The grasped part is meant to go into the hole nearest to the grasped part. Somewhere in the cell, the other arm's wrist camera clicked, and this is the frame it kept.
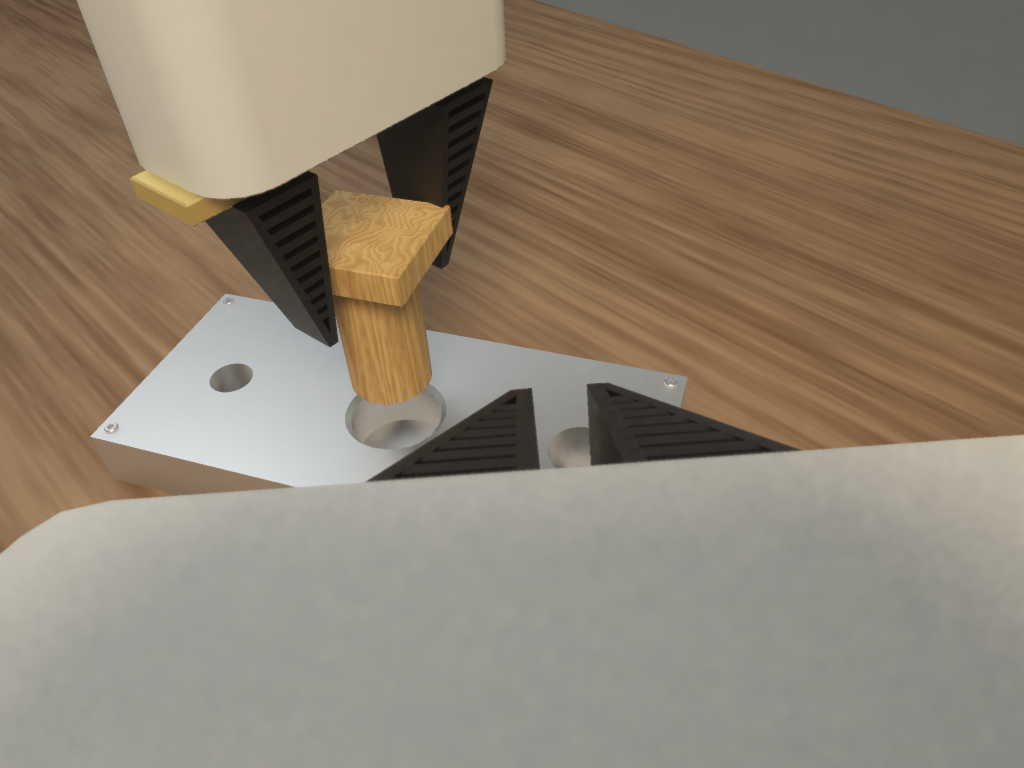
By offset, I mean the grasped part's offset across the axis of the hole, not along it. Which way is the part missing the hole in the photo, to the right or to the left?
It's missing it to the right.

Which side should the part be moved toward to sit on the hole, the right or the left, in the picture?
left
